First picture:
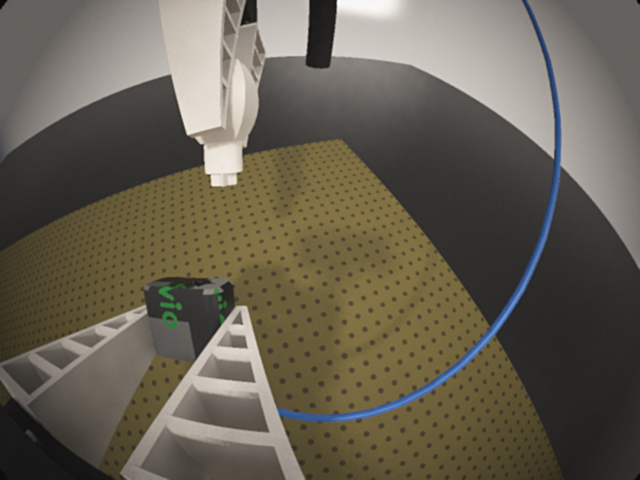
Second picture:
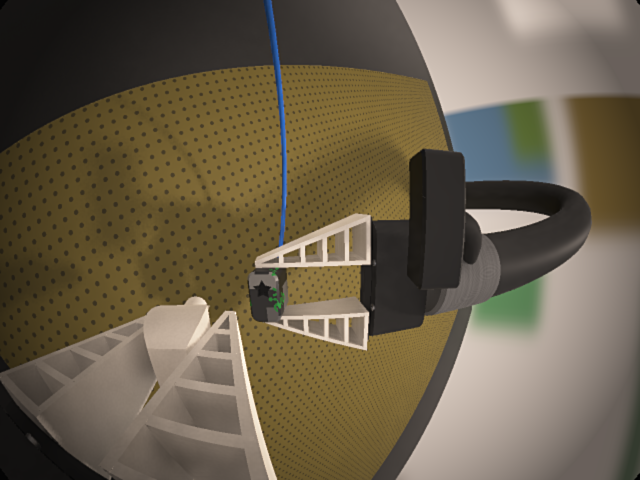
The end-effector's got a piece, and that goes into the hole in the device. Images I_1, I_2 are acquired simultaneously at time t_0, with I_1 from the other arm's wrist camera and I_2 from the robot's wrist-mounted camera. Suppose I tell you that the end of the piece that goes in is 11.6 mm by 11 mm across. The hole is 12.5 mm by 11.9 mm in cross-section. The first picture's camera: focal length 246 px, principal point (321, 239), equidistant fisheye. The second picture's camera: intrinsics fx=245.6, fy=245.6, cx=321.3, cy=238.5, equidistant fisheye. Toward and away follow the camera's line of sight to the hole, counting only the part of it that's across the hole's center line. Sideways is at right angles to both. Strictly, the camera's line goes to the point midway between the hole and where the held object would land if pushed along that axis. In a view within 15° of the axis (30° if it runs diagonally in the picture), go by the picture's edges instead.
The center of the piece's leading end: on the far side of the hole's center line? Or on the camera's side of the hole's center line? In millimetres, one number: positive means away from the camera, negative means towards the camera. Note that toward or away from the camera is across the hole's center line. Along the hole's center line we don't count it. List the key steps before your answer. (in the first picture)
The first picture: tip at (224, 184), hole at (200, 282)
The second picture: tip at (199, 309), hole at (262, 289)
Let g be the gap along the axis, d the offset away from the first picture's camera, and s the offset to the right in the first picture
s ≈ 11.4 mm
In the first picture it looks 43.3 mm out along the axis: 0.98 g + 0.21 d - 0.01 s = 43.3
In the second picture it looks 29.2 mm out along the axis: 0.43 g + 0.82 d - 0.38 s = 29.2
Solving: g = 40.0 mm, d = 19.9 mm
So: 19.9
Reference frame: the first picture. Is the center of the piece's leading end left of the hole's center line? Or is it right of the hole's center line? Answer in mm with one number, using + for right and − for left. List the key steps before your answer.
Tip at (224, 184), hole at (200, 282)
Gap along the axis ≈ 40.2 mm
Pushed straight in, it lands at (226, 272)
Its miss has a component of 26.4 px right
Scale that way ≈ 2.31 px/mm
Offset = 26.4 / 2.31 = 11.4 mm
So: 11.4
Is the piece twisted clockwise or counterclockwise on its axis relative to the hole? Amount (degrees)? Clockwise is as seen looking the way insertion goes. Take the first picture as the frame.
0 degrees
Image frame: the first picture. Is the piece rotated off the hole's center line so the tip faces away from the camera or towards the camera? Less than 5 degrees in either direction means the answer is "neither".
Away
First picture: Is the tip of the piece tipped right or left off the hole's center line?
Right
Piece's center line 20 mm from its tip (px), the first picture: (222, 140)
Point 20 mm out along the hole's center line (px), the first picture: (197, 229)
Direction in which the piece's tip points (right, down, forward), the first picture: [-0.04, 0.92, 0.39]
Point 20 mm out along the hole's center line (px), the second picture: (252, 301)
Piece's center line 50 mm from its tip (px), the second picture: (176, 361)
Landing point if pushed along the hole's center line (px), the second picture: (229, 285)
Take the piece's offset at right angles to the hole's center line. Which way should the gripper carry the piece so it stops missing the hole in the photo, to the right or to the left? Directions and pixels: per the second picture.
It should carry it to the right.
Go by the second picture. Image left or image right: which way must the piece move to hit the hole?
Image right
